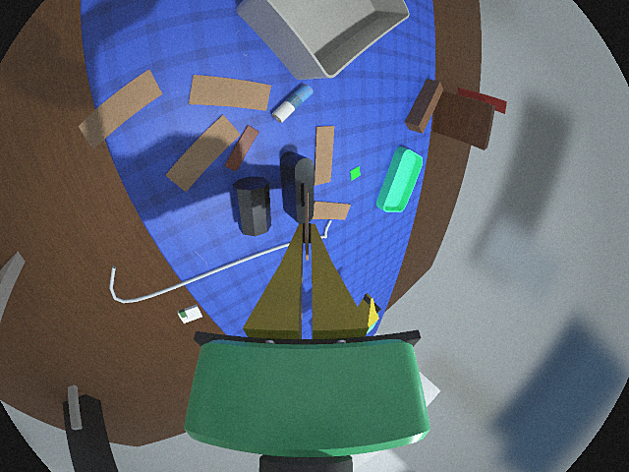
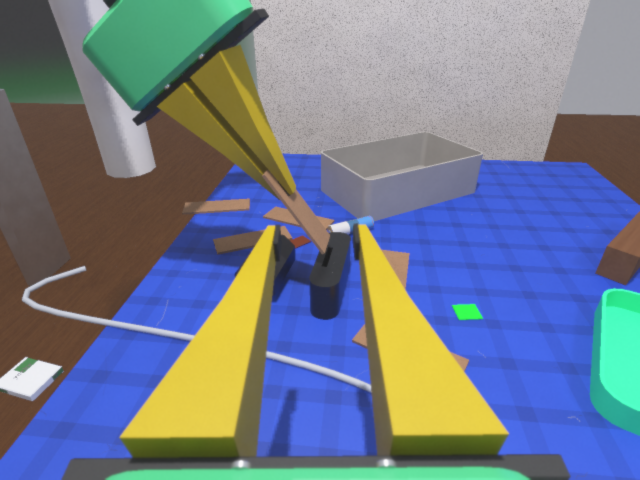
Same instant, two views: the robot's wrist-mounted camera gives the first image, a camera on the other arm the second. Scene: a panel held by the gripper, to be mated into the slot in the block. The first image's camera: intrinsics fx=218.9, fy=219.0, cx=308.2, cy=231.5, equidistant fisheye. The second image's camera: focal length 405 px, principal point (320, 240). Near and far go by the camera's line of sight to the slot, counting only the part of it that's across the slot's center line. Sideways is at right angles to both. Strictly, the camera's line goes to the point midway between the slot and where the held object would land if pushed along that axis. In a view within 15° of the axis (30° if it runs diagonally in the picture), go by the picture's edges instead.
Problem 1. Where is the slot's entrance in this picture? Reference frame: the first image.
(302, 195)

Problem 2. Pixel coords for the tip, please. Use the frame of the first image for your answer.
(307, 198)

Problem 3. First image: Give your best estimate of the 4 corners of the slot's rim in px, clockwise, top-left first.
(300, 183), (303, 182), (304, 206), (301, 207)

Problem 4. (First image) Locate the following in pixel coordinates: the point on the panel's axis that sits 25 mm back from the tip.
(307, 211)

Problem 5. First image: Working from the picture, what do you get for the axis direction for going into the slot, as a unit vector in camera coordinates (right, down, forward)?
[-0.57, -0.49, 0.66]

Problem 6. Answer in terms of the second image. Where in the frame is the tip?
(326, 244)

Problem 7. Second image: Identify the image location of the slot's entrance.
(327, 256)

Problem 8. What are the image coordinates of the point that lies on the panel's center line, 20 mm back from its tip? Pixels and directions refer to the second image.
(312, 226)

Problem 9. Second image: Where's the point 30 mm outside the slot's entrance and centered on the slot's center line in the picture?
(327, 225)

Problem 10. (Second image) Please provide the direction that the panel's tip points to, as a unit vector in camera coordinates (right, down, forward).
[0.57, 0.75, 0.34]

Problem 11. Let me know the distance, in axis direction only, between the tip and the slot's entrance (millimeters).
11.0

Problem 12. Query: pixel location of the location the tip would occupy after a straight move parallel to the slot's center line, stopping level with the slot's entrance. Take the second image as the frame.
(326, 255)

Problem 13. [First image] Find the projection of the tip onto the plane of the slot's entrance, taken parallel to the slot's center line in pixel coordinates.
(301, 194)

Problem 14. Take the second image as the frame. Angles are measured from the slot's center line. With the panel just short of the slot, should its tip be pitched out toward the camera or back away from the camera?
Back away from the camera

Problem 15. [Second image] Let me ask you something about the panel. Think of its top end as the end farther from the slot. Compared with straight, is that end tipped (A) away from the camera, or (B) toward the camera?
A

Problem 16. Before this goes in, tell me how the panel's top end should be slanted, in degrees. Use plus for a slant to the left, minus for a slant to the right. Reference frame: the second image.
-34.2°

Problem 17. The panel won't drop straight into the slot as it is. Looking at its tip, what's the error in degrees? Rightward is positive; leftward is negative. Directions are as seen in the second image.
+34.2°
